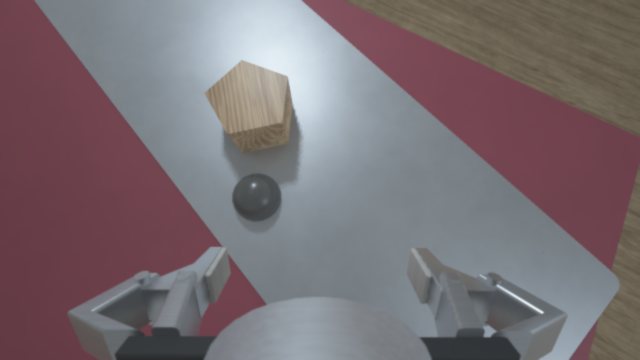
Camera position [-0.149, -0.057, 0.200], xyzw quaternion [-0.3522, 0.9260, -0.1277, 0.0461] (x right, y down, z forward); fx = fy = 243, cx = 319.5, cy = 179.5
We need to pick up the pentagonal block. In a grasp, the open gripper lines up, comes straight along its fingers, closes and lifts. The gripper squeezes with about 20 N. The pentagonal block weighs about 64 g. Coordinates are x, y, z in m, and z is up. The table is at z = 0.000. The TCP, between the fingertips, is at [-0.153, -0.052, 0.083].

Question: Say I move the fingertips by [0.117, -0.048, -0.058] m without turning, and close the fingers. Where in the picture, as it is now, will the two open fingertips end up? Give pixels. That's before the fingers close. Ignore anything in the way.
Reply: [200, 109] and [301, 110]

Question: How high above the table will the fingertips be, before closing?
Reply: 0.025 m

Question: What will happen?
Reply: It's held firmly, and lifts cleanly.

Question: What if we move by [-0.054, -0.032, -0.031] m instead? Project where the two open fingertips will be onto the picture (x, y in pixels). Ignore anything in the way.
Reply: [354, 279] and [498, 280]

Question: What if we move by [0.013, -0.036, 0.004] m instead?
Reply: [262, 182] and [431, 183]
